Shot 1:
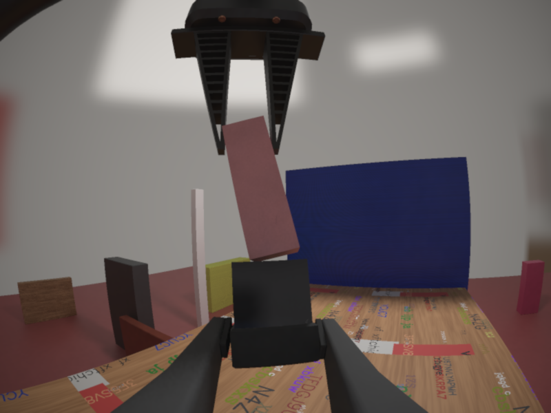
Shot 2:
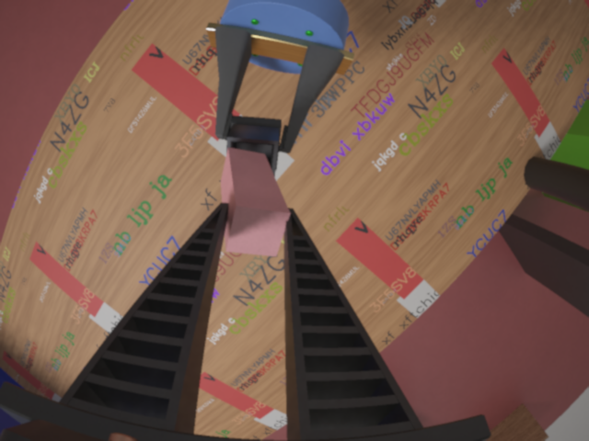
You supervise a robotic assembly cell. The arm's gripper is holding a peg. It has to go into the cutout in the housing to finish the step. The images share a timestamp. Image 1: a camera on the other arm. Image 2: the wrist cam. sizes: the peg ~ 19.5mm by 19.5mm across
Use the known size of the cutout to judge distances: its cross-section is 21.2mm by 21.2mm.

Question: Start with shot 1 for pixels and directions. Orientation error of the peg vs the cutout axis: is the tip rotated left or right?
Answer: right
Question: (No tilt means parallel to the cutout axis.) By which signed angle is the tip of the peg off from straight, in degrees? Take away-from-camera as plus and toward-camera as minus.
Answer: +4°
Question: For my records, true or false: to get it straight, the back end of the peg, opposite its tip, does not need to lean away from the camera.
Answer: False
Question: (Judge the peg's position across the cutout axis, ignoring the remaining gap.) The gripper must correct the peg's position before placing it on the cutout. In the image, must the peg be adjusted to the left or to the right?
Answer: To the left
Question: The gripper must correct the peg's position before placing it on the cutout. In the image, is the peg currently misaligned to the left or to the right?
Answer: To the right
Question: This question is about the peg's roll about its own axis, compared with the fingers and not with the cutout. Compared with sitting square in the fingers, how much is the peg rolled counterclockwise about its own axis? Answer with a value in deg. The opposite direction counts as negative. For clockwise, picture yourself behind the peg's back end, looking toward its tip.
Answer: -10
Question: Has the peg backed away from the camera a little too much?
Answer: Yes
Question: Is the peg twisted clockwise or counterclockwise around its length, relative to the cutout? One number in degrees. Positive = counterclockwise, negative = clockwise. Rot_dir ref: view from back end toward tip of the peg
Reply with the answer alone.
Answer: -10
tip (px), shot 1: [275, 255]
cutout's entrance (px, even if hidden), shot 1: [266, 265]
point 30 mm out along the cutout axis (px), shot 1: [262, 196]
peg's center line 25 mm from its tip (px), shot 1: [261, 199]
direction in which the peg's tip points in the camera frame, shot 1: [0.24, 0.93, -0.27]
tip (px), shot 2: [242, 167]
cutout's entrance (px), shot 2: [251, 162]
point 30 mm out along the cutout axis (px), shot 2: [245, 189]
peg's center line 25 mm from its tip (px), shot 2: [247, 188]
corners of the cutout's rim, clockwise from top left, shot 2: [232, 142], [272, 145], [269, 181], [230, 178]
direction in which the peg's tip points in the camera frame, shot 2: [-0.23, -0.52, 0.82]
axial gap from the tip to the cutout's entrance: 4.3 mm
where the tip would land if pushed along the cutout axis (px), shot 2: [243, 164]
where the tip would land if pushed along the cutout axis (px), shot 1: [276, 265]
